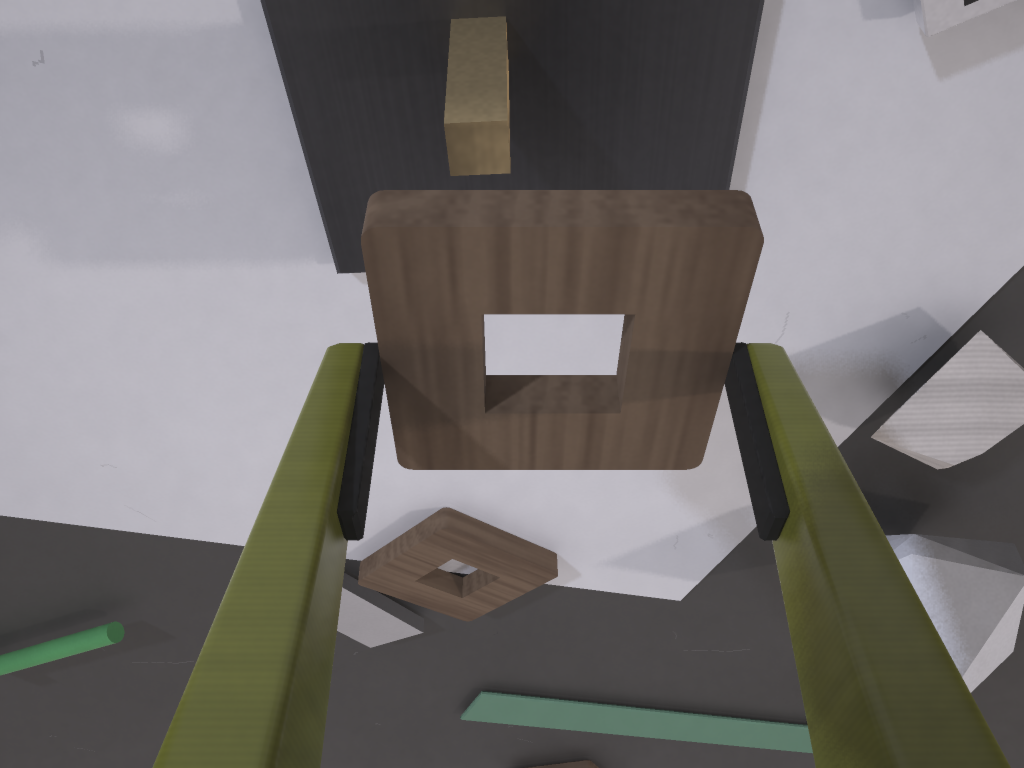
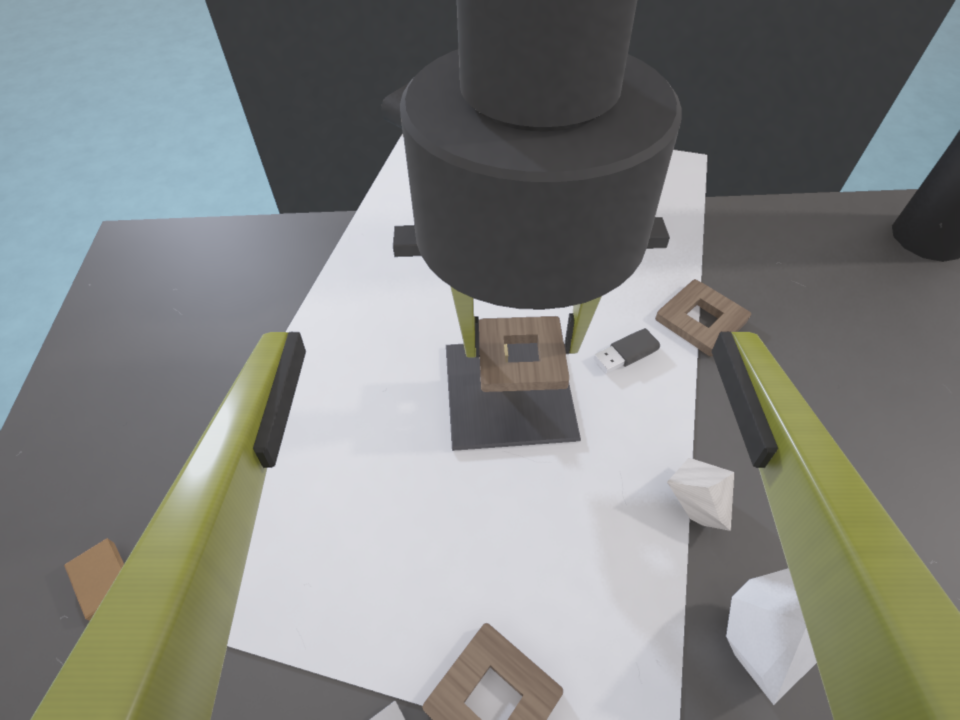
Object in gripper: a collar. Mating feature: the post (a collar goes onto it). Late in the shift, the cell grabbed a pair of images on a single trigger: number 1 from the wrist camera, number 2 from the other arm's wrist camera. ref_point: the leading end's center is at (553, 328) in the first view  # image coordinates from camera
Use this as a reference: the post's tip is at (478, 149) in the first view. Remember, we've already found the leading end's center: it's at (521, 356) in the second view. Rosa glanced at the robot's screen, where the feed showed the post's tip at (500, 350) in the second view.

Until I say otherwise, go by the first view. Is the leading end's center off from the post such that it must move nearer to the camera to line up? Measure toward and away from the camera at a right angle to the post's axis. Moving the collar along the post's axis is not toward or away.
Yes
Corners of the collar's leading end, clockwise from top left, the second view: (478, 327), (558, 324), (568, 389), (481, 392)
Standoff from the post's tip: 14.3 mm

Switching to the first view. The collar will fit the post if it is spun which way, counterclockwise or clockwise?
counterclockwise

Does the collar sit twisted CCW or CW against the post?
It sits twisted 3° CW.
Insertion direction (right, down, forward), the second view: [0.00, 0.59, 0.81]
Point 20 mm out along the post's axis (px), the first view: (475, 267)
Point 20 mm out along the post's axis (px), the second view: (501, 324)

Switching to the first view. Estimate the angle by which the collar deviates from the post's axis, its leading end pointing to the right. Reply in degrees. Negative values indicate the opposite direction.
1
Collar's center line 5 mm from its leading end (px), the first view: (554, 358)
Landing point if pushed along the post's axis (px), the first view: (548, 248)
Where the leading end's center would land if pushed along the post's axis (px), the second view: (519, 374)
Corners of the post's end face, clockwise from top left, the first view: (443, 123), (507, 120), (510, 173), (450, 176)
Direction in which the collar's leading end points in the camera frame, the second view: [0.01, 0.63, 0.78]

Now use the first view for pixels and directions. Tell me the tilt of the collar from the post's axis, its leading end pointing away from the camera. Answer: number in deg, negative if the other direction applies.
2

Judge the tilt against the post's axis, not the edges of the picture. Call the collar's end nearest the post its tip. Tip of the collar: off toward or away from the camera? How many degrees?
Away, 2°
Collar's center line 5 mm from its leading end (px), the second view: (522, 350)

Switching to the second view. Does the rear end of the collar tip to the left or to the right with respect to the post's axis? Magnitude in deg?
Left, 1 degree

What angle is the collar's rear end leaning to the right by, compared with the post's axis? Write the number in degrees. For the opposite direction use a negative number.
-1

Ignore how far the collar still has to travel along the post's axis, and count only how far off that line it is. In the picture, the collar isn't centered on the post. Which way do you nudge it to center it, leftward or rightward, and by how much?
Leftward, 10.5 mm

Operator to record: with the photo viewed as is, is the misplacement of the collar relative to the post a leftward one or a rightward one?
Rightward
